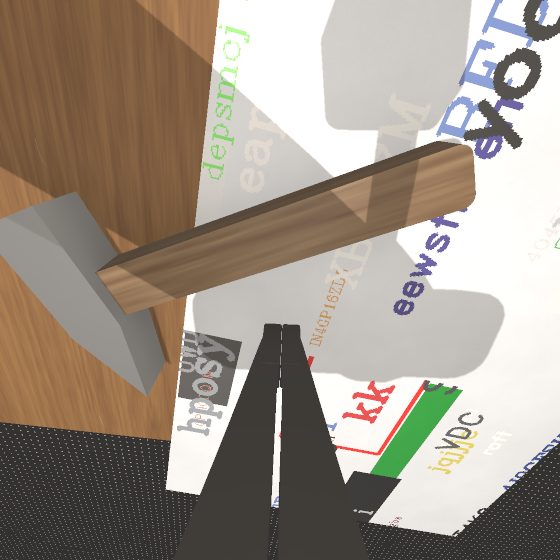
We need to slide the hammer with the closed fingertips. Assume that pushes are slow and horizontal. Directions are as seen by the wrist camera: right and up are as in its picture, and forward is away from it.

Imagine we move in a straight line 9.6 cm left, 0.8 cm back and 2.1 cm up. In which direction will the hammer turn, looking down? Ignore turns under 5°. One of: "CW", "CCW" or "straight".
straight

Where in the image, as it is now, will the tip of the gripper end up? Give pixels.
[106, 300]

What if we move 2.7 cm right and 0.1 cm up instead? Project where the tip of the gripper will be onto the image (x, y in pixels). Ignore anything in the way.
[328, 333]

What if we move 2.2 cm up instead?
[281, 296]
